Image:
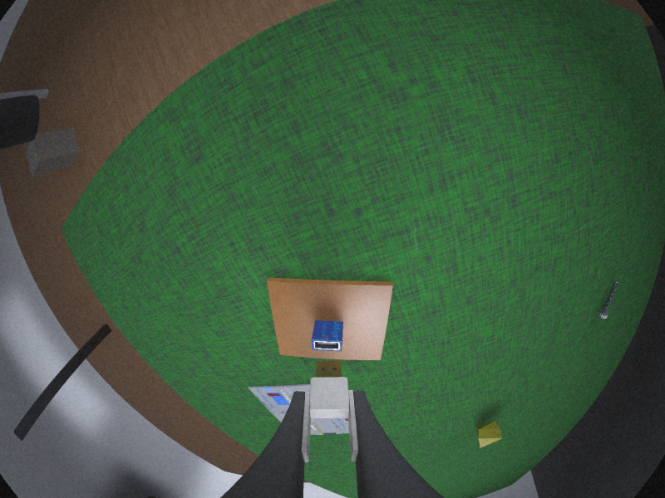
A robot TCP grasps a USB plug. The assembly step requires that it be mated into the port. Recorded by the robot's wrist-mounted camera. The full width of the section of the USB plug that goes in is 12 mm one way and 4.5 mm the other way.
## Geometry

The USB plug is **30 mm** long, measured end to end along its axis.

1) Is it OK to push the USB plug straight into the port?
No. Tilt the USB plug's rear end 5 deg left, pivoting on its leading end. Move the USB plug 2.2 mm left and 2.1 mm to the near side. Then guide it straight in.

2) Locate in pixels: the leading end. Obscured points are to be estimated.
(328, 363)

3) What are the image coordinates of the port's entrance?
(326, 345)

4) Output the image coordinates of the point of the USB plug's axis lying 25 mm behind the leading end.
(329, 405)

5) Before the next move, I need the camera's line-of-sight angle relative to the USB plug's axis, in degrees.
49 deg

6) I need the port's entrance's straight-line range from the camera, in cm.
13.3 cm

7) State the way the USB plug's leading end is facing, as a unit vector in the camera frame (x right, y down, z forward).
[0.00, -0.38, 0.92]

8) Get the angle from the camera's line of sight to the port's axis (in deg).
47 deg

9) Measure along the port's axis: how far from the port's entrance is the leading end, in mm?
10.5 mm

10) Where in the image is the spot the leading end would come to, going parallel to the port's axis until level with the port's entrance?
(330, 348)

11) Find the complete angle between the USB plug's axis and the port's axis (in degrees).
6 deg
